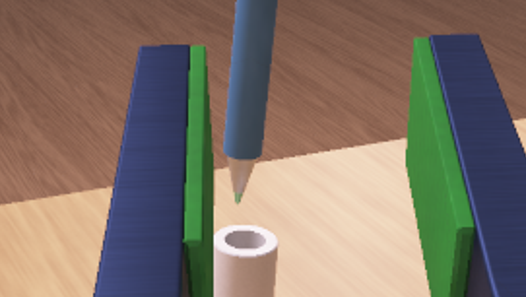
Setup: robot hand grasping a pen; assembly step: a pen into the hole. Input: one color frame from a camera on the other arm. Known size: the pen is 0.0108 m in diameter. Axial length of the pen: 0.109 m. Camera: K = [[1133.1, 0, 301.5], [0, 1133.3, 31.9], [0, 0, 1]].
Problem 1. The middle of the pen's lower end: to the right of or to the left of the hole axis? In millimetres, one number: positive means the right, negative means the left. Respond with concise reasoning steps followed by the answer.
Bottom at (237, 203), hole at (245, 239)
Gap along the axis ≈ 9.3 mm
Pushed straight in, it lands at (235, 233)
Its miss has a component of 10.0 px to the left
Scale that way ≈ 3.55 px/mm
Offset = 10.0 / 3.55 = 2.8 mm
=> -2.8
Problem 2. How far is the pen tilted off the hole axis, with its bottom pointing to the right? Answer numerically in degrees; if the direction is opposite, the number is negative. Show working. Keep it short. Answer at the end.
Bottom at (237, 203)
50 mm back along its center line: (253, 37)
If it were straight, that would be at (248, 33)
The difference has a component of 5.7 px to the right
At about 3.75 px/mm, that's 5.7 / 3.75 = 1.5 mm
Its top leans asin(1.5 / 50) = 2° that way, so its bottom points to the left
=> -2
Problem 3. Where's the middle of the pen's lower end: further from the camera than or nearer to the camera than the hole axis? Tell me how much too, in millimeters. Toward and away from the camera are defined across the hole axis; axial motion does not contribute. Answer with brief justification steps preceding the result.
Bottom at (237, 203), hole at (245, 239)
Gap along the axis ≈ 9.3 mm
Pushed straight in, it lands at (235, 233)
Its miss has a component of 6.1 px further from the camera
Scale that way ≈ 1.67 px/mm
Offset = 6.1 / 1.67 = 3.7 mm
=> 3.7 mm further
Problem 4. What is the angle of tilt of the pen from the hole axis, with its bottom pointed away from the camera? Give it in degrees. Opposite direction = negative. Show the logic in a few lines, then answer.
If it were straight, the pen would be seen about 64° from end-on
It's seen about 61° from end-on
Its top leans 64 - 61 = 3° nearer to the camera, so its bottom points further from the camera
=> 3
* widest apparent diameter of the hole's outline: 42 px
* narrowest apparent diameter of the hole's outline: 20 px
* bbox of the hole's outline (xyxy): [224, 230, 266, 249]
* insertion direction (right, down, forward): [-0.07, 0.95, 0.29]
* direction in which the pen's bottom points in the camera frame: [-0.11, 0.93, 0.34]
